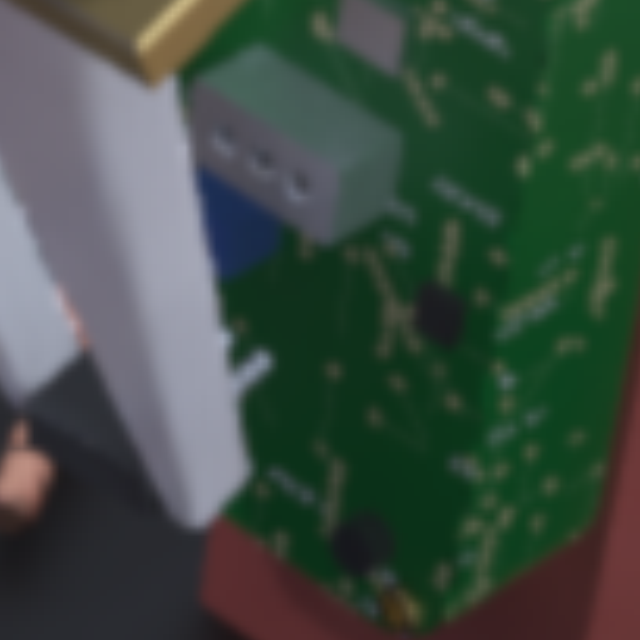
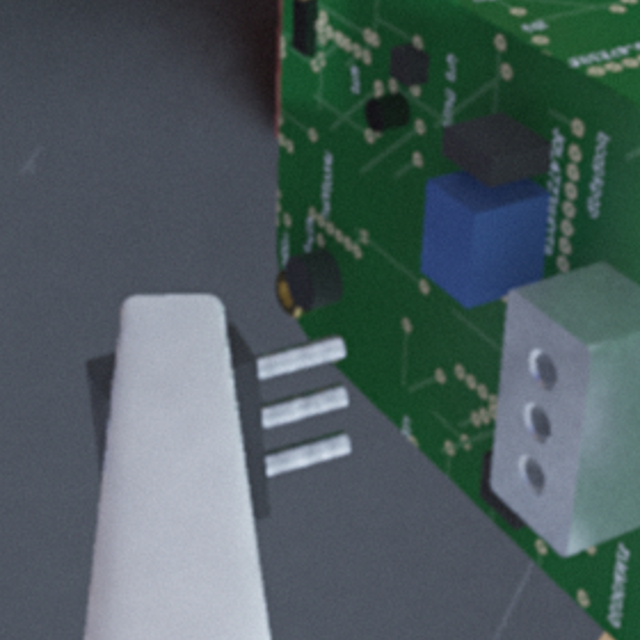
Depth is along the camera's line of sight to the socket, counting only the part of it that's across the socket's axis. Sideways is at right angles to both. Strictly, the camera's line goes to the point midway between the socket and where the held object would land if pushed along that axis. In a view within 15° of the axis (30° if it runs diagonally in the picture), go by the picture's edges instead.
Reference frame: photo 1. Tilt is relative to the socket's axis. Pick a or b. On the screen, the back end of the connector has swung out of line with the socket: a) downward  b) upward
a

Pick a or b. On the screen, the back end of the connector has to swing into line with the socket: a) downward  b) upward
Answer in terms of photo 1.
b

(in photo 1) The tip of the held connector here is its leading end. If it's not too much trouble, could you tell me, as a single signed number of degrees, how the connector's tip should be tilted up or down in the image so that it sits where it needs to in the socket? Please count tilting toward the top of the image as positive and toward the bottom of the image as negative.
-10°

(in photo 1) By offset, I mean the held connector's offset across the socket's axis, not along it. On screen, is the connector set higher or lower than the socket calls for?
lower

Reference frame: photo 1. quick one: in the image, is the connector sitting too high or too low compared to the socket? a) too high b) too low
b

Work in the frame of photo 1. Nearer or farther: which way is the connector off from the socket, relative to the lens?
Farther
